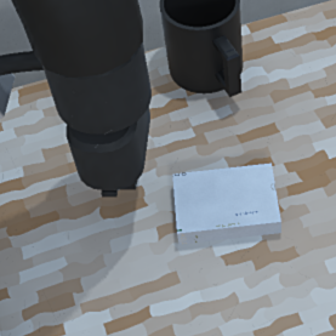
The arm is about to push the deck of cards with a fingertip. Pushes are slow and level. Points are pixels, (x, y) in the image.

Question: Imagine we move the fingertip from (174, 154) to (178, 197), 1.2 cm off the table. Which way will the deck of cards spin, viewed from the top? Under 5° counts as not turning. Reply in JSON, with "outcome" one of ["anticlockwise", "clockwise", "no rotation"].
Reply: {"outcome": "anticlockwise"}
